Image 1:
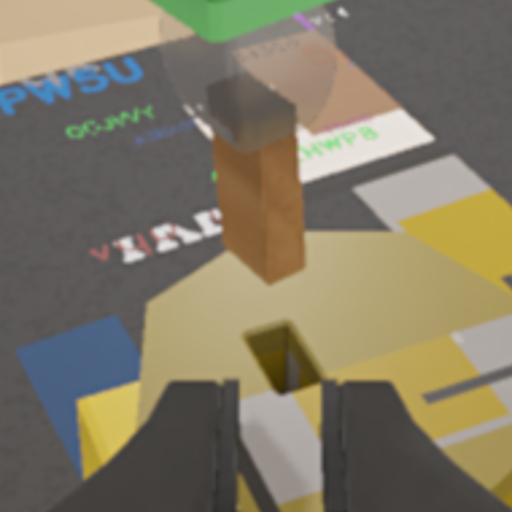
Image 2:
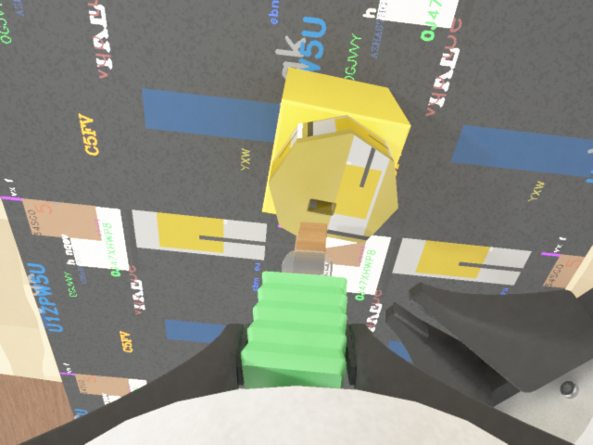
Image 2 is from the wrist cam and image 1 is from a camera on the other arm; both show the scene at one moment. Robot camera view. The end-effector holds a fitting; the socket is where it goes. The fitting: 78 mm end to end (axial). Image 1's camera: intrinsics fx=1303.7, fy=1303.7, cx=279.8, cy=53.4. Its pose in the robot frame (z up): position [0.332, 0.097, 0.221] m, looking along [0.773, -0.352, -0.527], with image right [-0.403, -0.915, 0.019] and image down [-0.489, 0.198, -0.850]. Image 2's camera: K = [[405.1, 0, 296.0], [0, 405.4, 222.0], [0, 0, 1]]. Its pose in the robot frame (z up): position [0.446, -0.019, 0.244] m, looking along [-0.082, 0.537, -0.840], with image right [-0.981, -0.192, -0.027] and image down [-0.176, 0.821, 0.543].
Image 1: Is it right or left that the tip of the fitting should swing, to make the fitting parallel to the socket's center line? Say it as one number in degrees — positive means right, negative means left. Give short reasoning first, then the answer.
Tip at [264, 257]
20 mm back along its center line: [250, 94]
If it were straight, that would be at [266, 99]
The difference has a component of 16.5 px left
At about 10.22 px/mm, that's 16.5 / 10.22 = 1.6 mm
Its rear end leans asin(1.6 / 20) = 5° that way, so its tip points right
So: -5
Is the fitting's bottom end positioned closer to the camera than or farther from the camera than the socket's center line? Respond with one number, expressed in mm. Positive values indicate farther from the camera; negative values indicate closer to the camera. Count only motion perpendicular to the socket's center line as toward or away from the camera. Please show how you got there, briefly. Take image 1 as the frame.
Image 1: tip at [264, 257], socket at [283, 356]
Image 2: tip at [313, 228], socket at [321, 208]
Let g be the gap along the axis, d the offset away from image 1's camera, and s the offset to the right in image 1
s ≈ -2.3 mm
In image 1 it looks 10.2 mm out along the axis: 0.71 g + 0.71 d + 0.01 s = 10.2
In image 2 it looks 6.6 mm out along the axis: 0.51 g - 0.55 d - 0.66 s = 6.6
Solving: g = 12.3 mm, d = 2.1 mm
So: 2.1
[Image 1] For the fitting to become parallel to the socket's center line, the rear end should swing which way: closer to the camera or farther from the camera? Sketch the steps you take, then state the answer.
If it were straight, the fitting would be seen about 49° from end-on
It's seen about 52° from end-on
Its rear end leans 52 - 49 = 3° farther from the camera, so its tip points closer to the camera
So: closer
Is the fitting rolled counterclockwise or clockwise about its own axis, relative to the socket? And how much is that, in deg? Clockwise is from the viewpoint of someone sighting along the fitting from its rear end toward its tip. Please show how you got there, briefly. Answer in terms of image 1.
Across its tip, its midline runs from [245, 265] to [282, 248]
Matched to the socket, that would run from [243, 263] to [284, 250]
So it's rolled about 11° counterclockwise
So: counterclockwise, 11°
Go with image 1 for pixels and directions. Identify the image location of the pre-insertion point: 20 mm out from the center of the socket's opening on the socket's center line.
[287, 212]
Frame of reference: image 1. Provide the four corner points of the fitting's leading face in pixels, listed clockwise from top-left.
[223, 246], [259, 229], [306, 268], [269, 286]
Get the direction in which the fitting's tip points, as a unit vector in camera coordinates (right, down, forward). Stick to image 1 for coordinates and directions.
[0.06, 0.87, 0.49]
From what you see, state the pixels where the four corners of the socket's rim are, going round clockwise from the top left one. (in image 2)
[310, 199], [336, 204], [333, 216], [307, 212]
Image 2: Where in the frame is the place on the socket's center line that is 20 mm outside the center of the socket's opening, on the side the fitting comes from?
[323, 240]
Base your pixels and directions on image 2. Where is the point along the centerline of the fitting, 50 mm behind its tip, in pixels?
[297, 351]
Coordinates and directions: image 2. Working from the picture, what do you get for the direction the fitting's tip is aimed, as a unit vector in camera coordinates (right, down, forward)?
[0.11, -0.57, 0.81]
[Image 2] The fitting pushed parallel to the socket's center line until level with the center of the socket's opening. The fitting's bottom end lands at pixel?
[313, 209]
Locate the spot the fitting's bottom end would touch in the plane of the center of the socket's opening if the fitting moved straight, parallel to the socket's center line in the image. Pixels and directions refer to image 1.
[262, 342]
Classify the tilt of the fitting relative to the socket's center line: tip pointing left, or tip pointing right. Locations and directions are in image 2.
right
